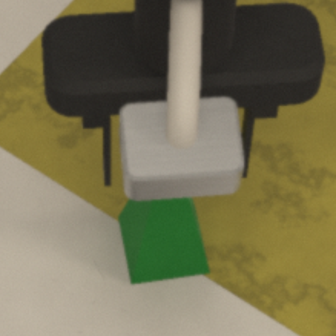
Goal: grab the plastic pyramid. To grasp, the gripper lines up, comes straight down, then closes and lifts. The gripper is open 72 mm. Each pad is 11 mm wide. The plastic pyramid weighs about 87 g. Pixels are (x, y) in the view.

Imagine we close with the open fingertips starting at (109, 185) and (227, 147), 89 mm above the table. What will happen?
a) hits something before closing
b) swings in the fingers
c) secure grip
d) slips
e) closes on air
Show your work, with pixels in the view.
Way in: clear.
The fingers overlap it by 21 mm from their tips.
Width at the pads: 13 mm
Once gripped, the pads press on it about 15° from head-on.
Weight: about 87 g
Center of mass: (164, 219), 1 mm horizontally from the middle of where it's gripped
The pads can hold that.
Answer: c
